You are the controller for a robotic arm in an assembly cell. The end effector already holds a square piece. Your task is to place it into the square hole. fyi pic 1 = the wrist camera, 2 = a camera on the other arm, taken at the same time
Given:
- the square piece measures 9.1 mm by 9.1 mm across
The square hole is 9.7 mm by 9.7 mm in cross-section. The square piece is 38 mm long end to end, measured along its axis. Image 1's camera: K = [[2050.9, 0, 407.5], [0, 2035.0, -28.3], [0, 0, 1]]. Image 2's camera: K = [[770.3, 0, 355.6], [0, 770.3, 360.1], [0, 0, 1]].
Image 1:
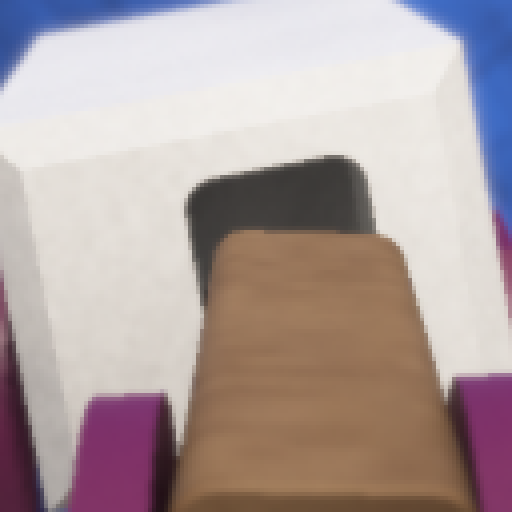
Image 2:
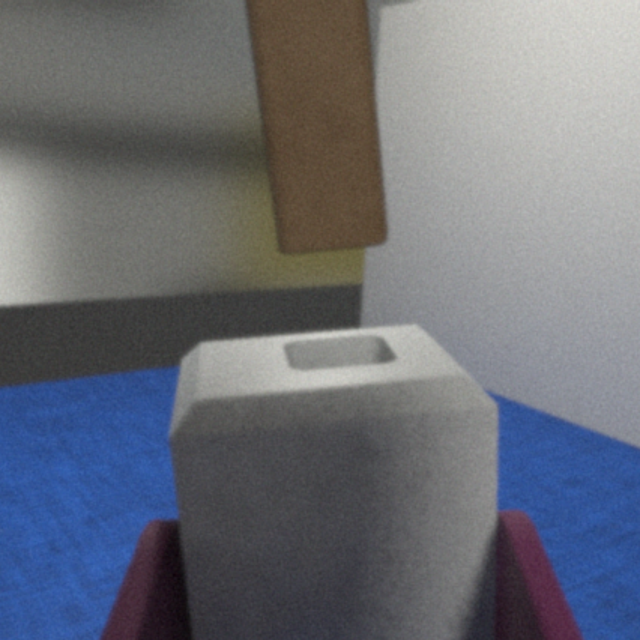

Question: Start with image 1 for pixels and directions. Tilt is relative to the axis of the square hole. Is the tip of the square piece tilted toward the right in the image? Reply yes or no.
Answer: yes
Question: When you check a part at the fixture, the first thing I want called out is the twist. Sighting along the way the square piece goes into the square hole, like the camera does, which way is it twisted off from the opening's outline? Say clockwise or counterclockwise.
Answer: clockwise
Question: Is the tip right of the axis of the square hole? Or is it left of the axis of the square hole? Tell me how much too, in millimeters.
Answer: Right, 0.3 mm
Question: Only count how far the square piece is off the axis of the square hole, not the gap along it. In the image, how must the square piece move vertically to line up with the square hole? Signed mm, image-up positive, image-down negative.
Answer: +1.3 mm
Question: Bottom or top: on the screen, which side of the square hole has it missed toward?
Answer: bottom
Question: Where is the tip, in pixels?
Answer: (307, 325)
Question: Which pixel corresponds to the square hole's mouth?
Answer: (287, 256)
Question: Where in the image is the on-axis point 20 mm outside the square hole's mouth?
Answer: (316, 346)
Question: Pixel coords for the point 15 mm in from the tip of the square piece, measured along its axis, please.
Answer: (311, 414)
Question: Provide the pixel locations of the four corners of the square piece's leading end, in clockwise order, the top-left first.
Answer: (214, 228), (406, 234), (399, 421), (207, 417)
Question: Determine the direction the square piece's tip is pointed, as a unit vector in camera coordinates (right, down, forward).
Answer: [-0.06, -0.06, 1.00]
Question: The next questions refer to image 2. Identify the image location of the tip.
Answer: (335, 241)
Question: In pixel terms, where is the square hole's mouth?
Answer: (338, 351)
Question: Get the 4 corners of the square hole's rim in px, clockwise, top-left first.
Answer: (281, 341), (380, 333), (401, 362), (290, 372)
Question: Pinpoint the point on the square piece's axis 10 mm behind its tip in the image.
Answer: (322, 121)
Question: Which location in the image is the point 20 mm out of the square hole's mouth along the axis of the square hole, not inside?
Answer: (326, 124)
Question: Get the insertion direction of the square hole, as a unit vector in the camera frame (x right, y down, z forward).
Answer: [0.04, 0.95, 0.30]
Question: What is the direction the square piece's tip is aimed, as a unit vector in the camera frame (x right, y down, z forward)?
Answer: [0.10, 0.95, 0.31]
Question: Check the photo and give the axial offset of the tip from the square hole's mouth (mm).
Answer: 10.3 mm
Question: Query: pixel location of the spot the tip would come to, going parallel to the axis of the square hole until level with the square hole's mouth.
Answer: (341, 355)
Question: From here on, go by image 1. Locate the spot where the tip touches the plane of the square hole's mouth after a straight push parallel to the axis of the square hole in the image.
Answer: (293, 281)
